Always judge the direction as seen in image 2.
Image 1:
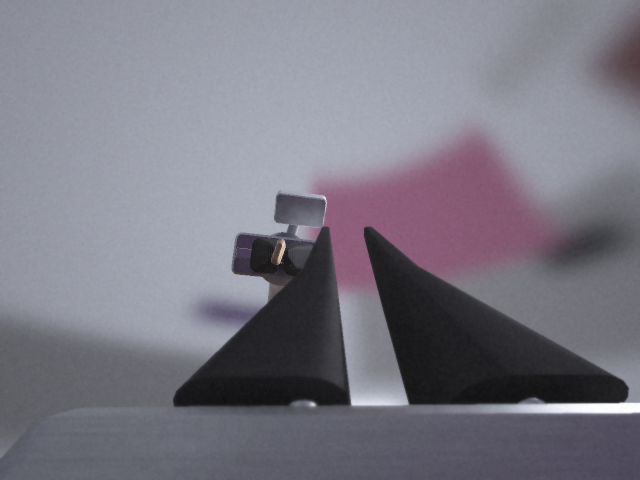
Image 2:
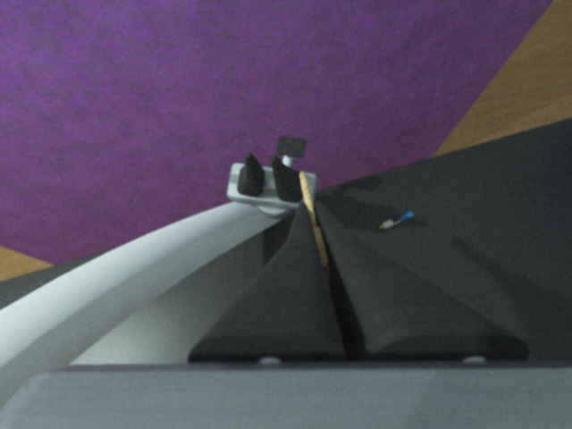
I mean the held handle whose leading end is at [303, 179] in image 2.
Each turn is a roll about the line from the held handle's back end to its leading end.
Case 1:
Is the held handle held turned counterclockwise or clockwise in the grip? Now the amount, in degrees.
counterclockwise, 13 deg
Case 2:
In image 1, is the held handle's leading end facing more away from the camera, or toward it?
toward
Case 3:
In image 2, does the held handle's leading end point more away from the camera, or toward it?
away
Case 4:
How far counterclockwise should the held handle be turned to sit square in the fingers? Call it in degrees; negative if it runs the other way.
-13
